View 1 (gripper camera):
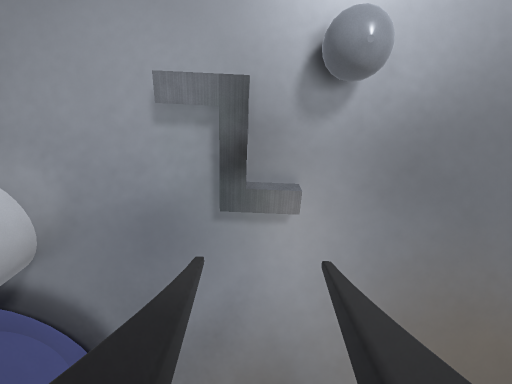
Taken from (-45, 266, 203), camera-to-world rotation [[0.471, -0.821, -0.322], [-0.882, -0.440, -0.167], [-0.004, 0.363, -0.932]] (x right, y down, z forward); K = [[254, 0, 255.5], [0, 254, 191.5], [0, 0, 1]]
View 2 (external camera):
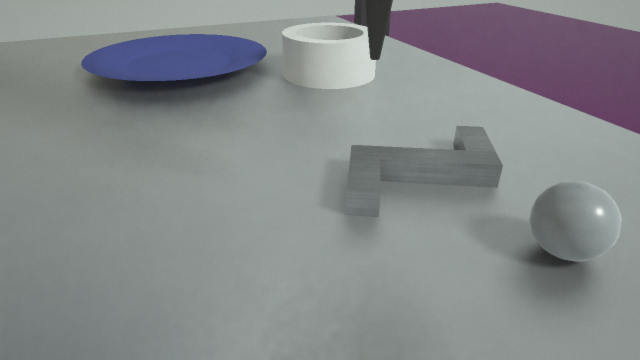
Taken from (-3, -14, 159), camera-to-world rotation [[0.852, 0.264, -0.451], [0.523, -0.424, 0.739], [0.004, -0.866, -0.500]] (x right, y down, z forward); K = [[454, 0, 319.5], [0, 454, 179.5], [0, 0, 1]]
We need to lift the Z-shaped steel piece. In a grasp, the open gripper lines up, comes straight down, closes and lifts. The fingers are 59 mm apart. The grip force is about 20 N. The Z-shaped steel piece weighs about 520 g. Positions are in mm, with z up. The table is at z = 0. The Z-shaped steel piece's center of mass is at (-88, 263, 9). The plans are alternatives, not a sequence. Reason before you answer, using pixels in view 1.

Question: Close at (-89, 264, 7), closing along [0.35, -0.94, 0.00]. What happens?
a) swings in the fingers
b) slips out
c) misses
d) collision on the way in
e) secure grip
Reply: Open fingertips: (195, 142) and (270, 152)
Their height above the table: 7 mm
Way in: clear.
The fingers overlap it by 10 mm from their tips.
Width at the pads: 20 mm
Once gripped, the pads press on it about 5° from head-on.
Weight: about 520 g
Center of mass: (234, 147), 2 mm horizontally from the middle of where it's gripped
The pads can hold that.
Answer: e

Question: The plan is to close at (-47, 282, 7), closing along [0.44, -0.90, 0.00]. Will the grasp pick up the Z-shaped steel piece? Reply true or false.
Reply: Open fingertips: (194, 82) and (277, 86)
Their height above the table: 7 mm
Way in: a finger hits the Z-shaped steel piece at (191, 80).
Answer: false

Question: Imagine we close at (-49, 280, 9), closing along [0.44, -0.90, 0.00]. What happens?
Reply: Open fingertips: (195, 85) and (279, 89)
Their height above the table: 9 mm
Way in: a finger hits the Z-shaped steel piece at (193, 83).
Answer: A finger hits the Z-shaped steel piece on the way in.
